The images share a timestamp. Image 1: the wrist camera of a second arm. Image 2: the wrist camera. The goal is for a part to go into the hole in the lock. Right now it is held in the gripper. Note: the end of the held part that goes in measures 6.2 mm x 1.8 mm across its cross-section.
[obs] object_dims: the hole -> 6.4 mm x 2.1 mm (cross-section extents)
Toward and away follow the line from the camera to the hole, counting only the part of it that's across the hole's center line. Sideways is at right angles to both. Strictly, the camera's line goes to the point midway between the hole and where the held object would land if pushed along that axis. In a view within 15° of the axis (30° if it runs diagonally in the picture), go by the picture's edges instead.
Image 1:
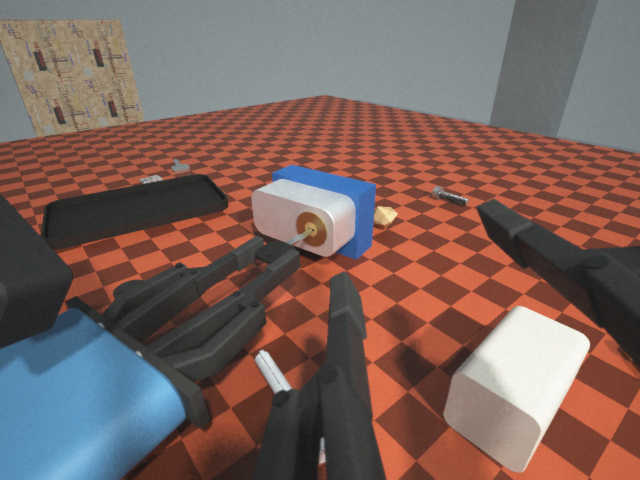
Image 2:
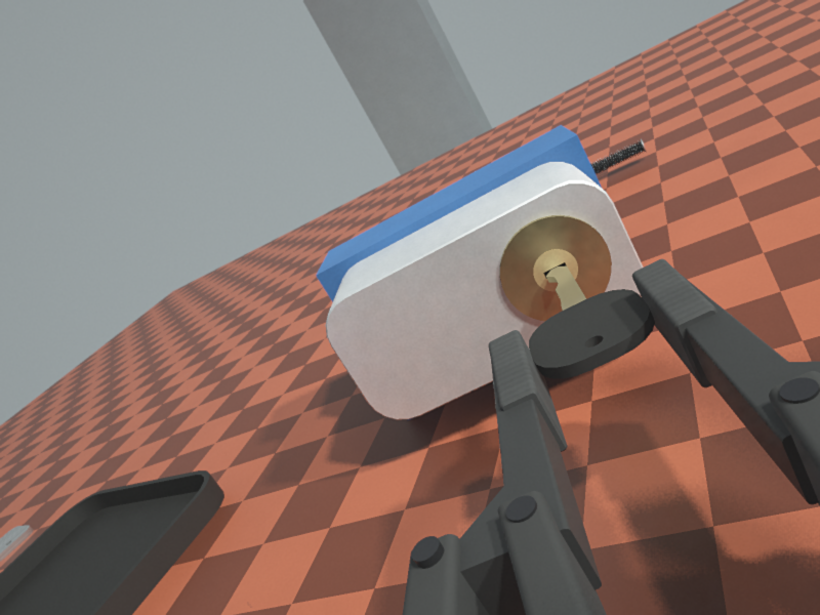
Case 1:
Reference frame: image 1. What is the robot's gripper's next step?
It's lined up and straight, so push it straight in.
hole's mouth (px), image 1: (311, 229)
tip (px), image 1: (310, 229)
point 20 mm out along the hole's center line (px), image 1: (295, 239)
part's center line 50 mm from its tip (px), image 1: (269, 257)
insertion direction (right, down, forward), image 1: [0.58, -0.41, 0.70]
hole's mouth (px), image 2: (555, 270)
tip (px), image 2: (555, 270)
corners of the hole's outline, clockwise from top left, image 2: (543, 272), (564, 262), (568, 268), (546, 279)
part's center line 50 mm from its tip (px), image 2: (596, 346)
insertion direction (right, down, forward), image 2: [0.03, -0.35, 0.94]
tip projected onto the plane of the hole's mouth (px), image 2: (555, 270)
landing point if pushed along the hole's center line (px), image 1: (311, 229)
